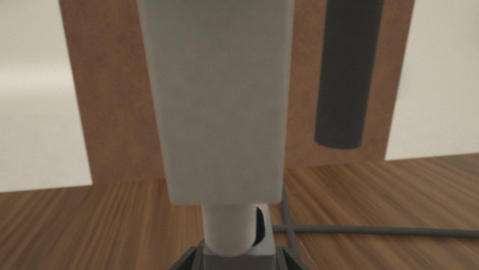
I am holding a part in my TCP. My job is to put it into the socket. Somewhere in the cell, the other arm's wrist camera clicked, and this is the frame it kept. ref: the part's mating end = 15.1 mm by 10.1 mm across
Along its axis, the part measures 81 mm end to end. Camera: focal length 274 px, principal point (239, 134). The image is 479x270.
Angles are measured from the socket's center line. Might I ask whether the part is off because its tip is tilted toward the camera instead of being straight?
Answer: No
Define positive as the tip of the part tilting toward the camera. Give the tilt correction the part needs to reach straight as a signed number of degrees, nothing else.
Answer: 6.5
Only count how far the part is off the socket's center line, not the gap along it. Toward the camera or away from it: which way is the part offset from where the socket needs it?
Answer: Toward
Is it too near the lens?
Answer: Yes
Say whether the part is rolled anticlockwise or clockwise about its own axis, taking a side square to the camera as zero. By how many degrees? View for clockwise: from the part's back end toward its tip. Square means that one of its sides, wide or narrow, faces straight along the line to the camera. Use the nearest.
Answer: clockwise, 3.4 deg
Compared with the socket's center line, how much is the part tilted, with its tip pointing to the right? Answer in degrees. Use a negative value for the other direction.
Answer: 1.1
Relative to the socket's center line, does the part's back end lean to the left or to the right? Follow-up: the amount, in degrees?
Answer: left, 1.1 deg
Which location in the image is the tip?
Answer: (230, 227)
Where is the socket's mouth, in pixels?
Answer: (239, 222)
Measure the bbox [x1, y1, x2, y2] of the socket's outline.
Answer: [213, 202, 265, 248]
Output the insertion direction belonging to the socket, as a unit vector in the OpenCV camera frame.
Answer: [0.00, 0.94, 0.34]
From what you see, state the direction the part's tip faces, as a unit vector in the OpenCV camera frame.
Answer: [0.02, 0.90, 0.44]
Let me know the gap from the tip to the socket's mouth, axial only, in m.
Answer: 0.0010 m
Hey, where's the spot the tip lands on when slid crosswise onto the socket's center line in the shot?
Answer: (239, 218)
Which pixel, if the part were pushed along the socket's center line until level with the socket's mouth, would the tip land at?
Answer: (230, 231)
